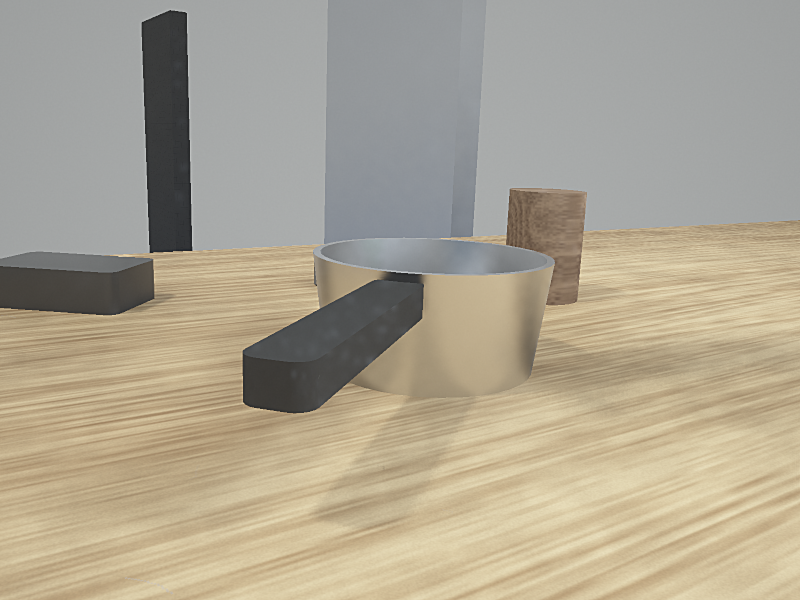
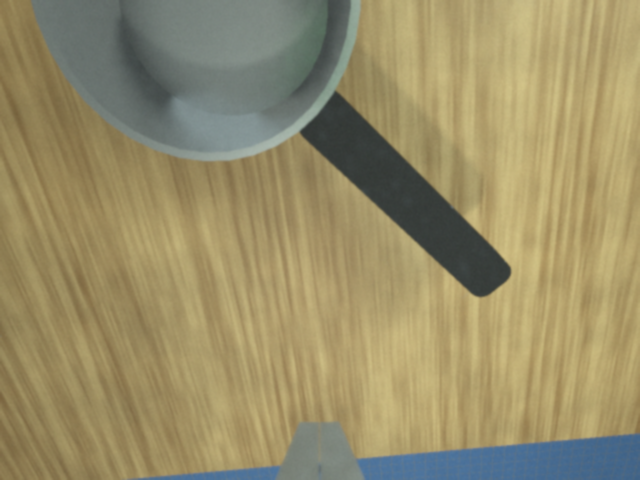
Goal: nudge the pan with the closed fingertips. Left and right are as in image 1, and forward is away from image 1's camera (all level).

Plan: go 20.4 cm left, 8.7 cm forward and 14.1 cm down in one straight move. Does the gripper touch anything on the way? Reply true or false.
false
